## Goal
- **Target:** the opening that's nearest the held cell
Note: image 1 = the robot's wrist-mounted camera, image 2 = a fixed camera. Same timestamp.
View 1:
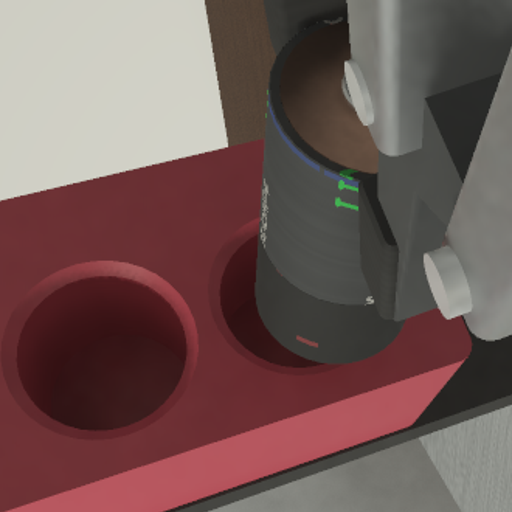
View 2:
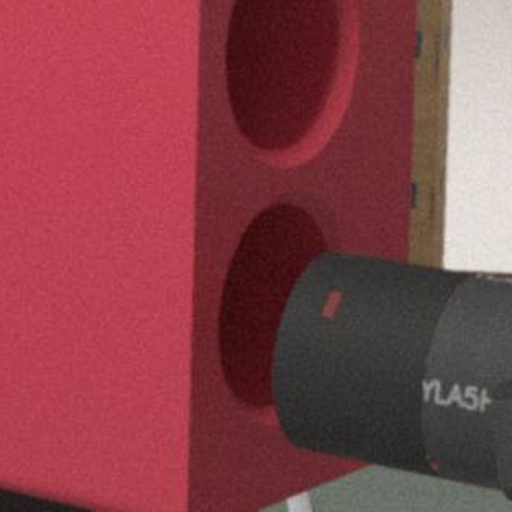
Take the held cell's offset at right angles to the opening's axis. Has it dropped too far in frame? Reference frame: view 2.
Yes
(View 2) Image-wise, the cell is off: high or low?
Low
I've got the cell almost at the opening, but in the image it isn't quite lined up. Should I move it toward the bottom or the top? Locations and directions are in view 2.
top
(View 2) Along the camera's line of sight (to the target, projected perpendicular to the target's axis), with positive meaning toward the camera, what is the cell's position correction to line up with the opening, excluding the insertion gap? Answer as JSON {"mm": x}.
{"mm": -5}
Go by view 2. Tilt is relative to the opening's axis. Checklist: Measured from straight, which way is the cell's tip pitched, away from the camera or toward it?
The tip is pitched 6° toward the camera.
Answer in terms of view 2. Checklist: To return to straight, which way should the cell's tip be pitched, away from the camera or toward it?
The tip should be pitched 6° away from the camera.
